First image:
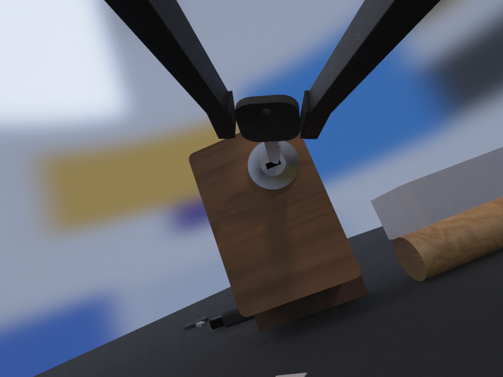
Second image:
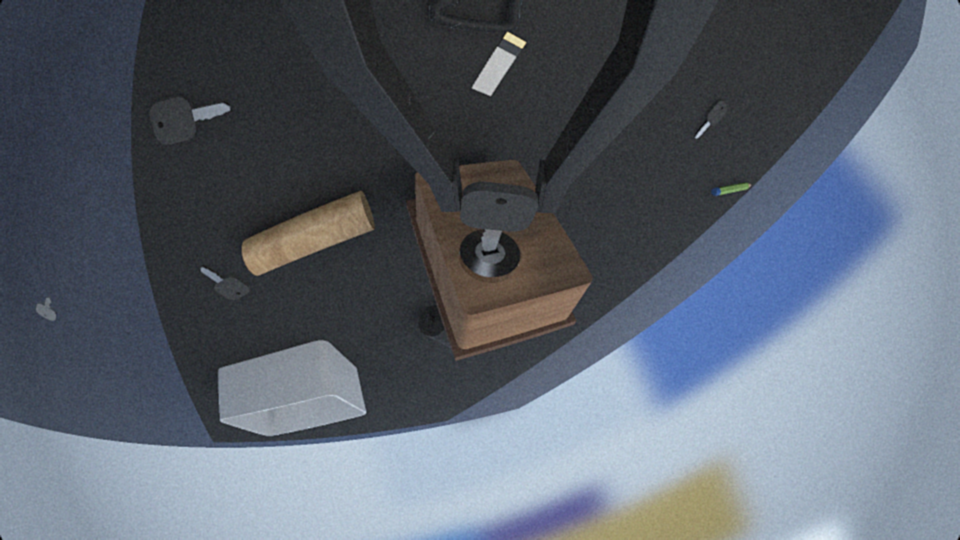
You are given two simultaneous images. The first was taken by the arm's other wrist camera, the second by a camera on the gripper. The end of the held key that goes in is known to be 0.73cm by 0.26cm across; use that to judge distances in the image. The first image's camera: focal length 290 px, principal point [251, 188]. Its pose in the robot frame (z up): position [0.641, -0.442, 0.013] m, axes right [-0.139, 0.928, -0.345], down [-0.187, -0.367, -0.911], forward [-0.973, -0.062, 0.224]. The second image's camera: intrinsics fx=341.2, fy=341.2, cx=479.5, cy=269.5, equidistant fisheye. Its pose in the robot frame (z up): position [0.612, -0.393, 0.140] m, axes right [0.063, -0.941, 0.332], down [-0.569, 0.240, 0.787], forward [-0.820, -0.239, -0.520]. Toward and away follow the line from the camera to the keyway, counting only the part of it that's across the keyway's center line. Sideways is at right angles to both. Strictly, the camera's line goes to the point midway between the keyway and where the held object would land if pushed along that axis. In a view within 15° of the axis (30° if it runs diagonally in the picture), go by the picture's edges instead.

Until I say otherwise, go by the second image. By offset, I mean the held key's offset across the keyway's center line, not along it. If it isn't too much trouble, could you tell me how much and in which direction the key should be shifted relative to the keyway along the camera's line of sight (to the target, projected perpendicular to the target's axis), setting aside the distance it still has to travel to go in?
1 mm away from the camera

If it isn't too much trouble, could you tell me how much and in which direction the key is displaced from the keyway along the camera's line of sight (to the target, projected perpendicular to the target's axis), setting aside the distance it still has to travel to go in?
1 mm toward the camera

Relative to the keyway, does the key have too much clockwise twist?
Yes.

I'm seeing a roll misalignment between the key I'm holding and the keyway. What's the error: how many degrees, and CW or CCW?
22° CW

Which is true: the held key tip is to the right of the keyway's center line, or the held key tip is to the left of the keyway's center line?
left

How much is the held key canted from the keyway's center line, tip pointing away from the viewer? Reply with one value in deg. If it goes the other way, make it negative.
+15

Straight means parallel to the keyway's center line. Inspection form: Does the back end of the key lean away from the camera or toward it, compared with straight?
The back end leans 15° toward the camera.
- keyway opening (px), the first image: [273, 163]
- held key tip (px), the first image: [276, 161]
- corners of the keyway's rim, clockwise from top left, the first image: [265, 164], [279, 158], [281, 163], [267, 169]
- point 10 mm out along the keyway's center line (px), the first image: [270, 158]
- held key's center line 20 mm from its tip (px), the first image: [272, 139]
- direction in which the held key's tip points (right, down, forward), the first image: [0.18, 0.42, 0.89]
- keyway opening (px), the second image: [490, 251]
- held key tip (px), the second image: [486, 248]
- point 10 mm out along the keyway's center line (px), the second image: [493, 237]
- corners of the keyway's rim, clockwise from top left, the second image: [480, 250], [497, 247], [499, 252], [483, 256]
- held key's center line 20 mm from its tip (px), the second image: [492, 227]
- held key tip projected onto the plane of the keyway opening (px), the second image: [485, 252]
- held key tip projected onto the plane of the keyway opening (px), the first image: [277, 162]

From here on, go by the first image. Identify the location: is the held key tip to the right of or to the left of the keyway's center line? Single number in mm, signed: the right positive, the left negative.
+2

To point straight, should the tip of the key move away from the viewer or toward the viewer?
away
